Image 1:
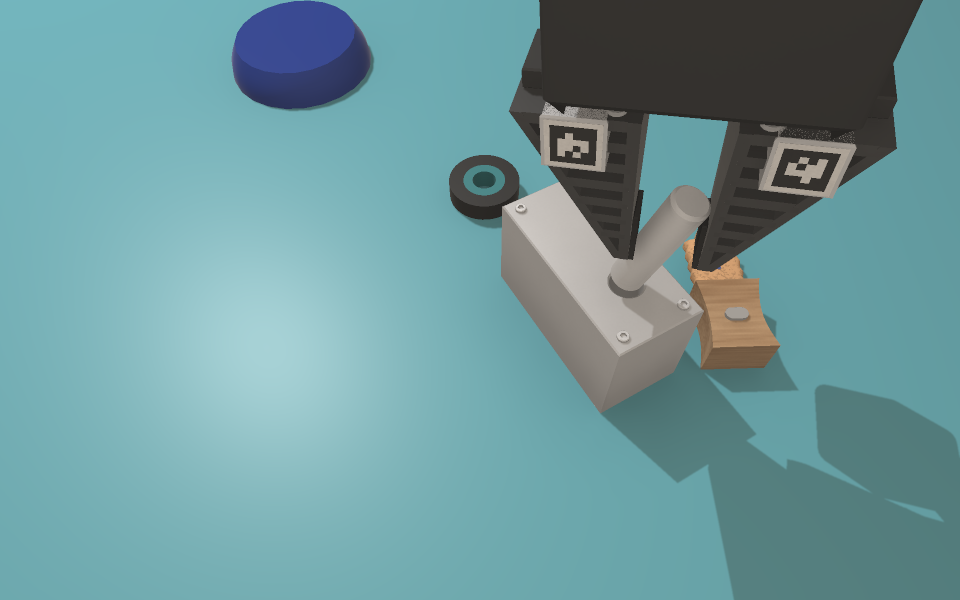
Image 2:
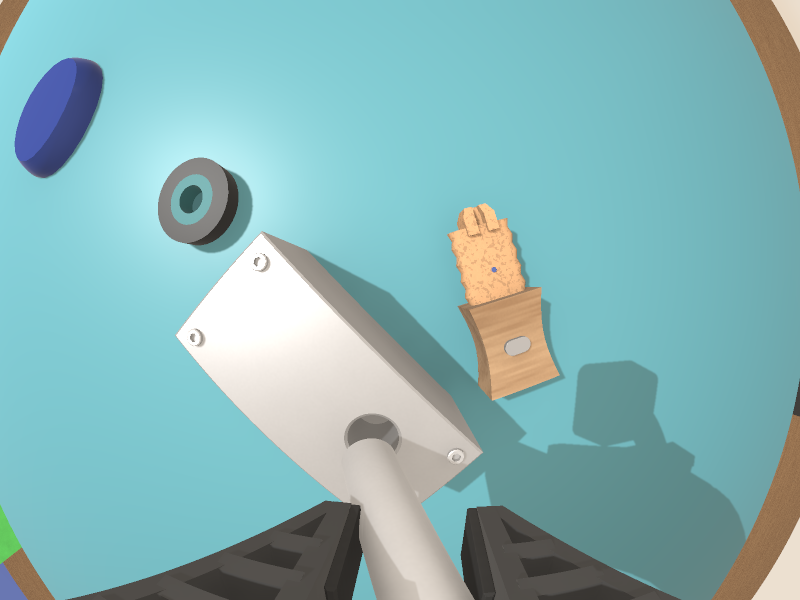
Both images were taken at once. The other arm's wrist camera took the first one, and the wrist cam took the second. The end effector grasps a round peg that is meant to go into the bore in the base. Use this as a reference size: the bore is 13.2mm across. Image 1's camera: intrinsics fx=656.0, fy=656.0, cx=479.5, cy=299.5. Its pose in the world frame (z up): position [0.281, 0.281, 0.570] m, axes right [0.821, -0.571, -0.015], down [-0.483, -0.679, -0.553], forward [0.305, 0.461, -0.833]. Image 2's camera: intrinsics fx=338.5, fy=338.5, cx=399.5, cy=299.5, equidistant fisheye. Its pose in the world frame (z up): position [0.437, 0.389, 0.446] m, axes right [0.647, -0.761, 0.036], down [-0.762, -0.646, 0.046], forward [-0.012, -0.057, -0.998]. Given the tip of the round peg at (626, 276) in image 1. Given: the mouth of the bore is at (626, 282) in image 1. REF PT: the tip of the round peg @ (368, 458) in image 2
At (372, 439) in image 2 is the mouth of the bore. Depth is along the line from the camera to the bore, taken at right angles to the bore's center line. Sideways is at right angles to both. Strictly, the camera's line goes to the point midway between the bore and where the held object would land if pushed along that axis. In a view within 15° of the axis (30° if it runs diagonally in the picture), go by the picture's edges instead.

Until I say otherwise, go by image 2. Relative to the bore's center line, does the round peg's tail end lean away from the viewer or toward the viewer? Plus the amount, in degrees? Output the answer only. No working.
Away, 4°

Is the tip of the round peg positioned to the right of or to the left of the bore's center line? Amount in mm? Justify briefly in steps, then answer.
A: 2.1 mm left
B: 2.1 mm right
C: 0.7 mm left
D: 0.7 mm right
Leading end at (368, 458), bore at (372, 439)
Gap along the axis ≈ 6.4 mm
Pushed straight in, it lands at (369, 446)
Its miss has a component of 2.9 px to the left
Scale that way ≈ 3.95 px/mm
Offset = 2.9 / 3.95 = 0.7 mm
=> C

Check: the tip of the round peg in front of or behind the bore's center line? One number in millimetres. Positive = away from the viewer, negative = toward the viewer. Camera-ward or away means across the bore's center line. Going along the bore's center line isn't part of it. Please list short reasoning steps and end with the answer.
Image 2: leading end at (368, 458), bore at (372, 439)
Image 1: leading end at (626, 276), bore at (626, 282)
Let g be the gap along the axis, d the offset away from image 2's camera, and s the offset to the right in image 2
s ≈ -0.7 mm
In image 2 it looks 4.8 mm out along the axis: 0.44 g + 0.9 d + 0.01 s = 4.8
In image 1 it looks 2.1 mm out along the axis: 0.6 g - 0.8 d - 0.01 s = 2.1
Solving: g = 6.4 mm, d = 2.2 mm
=> 2.2

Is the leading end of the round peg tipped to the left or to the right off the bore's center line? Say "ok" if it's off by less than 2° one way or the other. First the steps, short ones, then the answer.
Leading end at (368, 458)
30 mm back along its center line: (403, 551)
If it were straight, that would be at (359, 544)
The difference has a component of 45.2 px to the right
At about 6.14 px/mm, that's 45.2 / 6.14 = 7.4 mm
Its tail end leans asin(7.4 / 30) = 14° that way, so its leading end points to the left
=> Left

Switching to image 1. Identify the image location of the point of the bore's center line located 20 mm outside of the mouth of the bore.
(636, 249)

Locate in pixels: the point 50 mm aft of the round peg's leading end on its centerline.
(691, 202)

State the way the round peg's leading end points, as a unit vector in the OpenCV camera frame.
[-0.19, 0.41, 0.89]

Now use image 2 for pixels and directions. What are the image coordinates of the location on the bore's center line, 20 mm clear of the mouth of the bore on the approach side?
(369, 482)

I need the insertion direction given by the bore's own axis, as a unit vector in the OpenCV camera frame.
[-0.04, -0.05, 1.00]

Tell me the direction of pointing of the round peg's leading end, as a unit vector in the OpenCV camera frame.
[-0.27, -0.14, 0.95]

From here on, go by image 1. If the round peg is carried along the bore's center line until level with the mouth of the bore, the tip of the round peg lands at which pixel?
(623, 286)
